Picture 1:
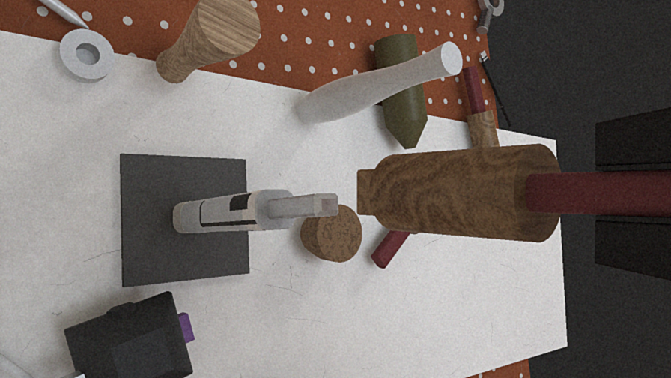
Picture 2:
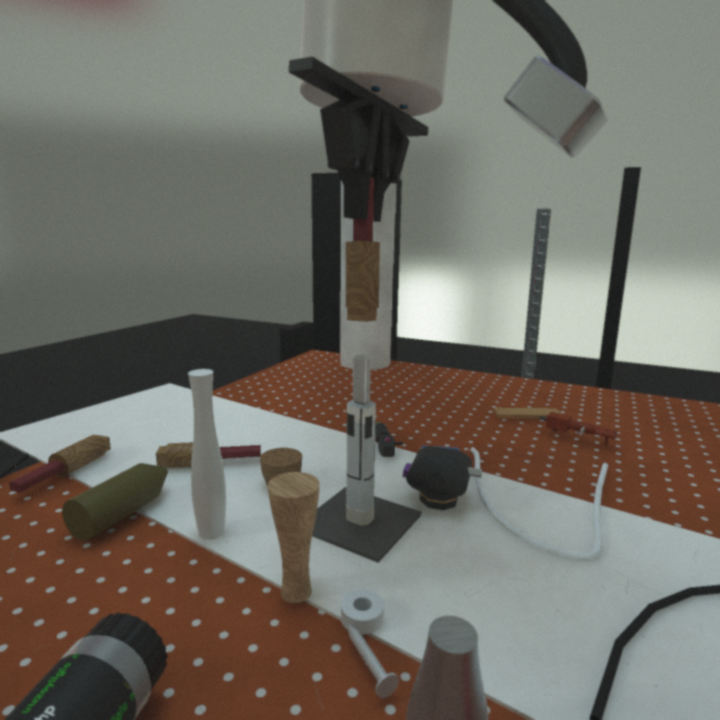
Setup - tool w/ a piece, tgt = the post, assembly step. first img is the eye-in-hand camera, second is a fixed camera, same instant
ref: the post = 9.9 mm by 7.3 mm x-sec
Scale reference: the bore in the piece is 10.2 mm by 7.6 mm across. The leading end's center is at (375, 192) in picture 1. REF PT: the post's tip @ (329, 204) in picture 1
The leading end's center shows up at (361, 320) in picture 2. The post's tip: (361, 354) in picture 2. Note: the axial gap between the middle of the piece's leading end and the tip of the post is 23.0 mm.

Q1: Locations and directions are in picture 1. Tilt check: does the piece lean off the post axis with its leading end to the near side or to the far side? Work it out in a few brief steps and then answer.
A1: Leading end at (375, 192)
50 mm back along its center line: (548, 193)
If it were straight, that would be at (542, 173)
The difference has a component of 5.4 px to the far side
At about 2.55 px/mm, that's 5.4 / 2.55 = 2.1 mm
Its tail end leans asin(2.1 / 50) = 2° that way, so its leading end points to the near side
Final answer: Near side
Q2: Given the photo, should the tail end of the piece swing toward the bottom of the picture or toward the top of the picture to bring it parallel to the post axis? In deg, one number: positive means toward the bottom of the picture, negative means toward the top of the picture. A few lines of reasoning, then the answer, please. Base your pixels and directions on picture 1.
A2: Leading end at (375, 192)
50 mm back along its center line: (548, 193)
If it were straight, that would be at (542, 173)
The difference has a component of 20.2 px toward the bottom of the picture
At about 4.9 px/mm, that's 20.2 / 4.9 = 4.1 mm
Its tail end leans asin(4.1 / 50) = 5° that way, so its leading end points toward the top of the picture
Final answer: -5
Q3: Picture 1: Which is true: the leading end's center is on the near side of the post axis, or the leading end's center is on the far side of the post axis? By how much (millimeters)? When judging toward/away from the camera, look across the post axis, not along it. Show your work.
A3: Picture 1: leading end at (375, 192), post at (329, 204)
Picture 2: leading end at (361, 320), post at (361, 354)
Let g be the gap along the axis, d the offset away from picture 1's camera, and s the offset downward in picture 1
s ≈ -2.2 mm
In picture 1 it looks 13.3 mm out along the axis: 0.61 g + 0.8 d + 0.01 s = 13.3
In picture 2 it looks 21.7 mm out along the axis: 0.97 g + 0.11 d + 0.22 s = 21.7
Solving: g = 23.0 mm, d = -0.9 mm
Final answer: Near side, 0.9 mm
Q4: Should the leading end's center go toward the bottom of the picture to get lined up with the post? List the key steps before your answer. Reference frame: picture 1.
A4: Leading end at (375, 192), post at (329, 204)
Gap along the axis ≈ 23.0 mm
Pushed straight on, it lands at (326, 197)
Its miss has a component of 6.8 px toward the top of the picture
Scale that way ≈ 3.12 px/mm
Offset = 6.8 / 3.12 = 2.2 mm
Final answer: Yes
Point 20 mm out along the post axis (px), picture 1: (371, 200)
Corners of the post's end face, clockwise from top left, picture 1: (320, 197), (337, 197), (338, 210), (321, 211)
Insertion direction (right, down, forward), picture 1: [-0.61, 0.08, 0.79]
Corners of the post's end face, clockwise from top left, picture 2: (355, 354), (359, 353), (368, 355), (364, 356)
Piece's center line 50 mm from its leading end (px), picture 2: (362, 239)
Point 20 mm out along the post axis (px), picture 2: (362, 324)
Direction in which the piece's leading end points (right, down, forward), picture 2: [-0.01, 0.99, 0.15]
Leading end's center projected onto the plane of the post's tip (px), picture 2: (361, 355)
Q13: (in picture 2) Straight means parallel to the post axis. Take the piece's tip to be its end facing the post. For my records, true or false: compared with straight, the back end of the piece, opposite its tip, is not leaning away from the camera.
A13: False
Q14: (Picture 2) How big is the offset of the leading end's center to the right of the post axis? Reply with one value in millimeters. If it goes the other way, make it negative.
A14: -0.3
